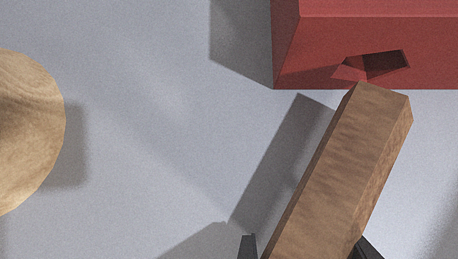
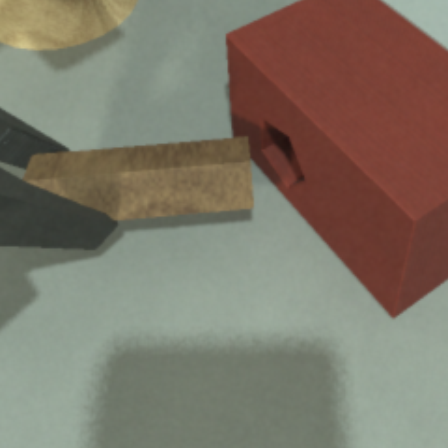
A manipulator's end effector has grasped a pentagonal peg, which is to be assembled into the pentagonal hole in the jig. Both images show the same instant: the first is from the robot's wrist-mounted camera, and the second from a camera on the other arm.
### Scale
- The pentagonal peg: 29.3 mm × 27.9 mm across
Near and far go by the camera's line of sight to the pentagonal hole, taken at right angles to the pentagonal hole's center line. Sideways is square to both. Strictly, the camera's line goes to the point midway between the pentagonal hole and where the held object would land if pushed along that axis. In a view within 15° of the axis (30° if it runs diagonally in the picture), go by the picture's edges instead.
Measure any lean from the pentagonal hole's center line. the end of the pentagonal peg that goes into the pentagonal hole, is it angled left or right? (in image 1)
right
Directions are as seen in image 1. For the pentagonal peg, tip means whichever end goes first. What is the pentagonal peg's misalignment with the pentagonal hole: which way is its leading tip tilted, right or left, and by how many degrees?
Right, 26.8 degrees
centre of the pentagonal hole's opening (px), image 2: [280, 155]
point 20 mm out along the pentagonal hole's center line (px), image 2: [239, 178]
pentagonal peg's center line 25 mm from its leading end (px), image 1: [353, 154]
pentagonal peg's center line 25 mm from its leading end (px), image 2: [187, 181]
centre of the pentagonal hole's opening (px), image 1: [370, 68]
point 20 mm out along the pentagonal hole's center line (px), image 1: [375, 113]
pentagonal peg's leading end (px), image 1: [378, 102]
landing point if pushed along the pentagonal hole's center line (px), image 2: [283, 157]
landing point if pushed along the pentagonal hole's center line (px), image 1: [374, 67]
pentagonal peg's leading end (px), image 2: [251, 175]
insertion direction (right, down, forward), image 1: [0.00, -0.97, 0.25]
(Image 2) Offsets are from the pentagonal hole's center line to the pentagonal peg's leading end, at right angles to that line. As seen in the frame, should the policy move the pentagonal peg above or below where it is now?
Above
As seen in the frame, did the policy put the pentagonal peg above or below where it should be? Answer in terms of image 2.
Below
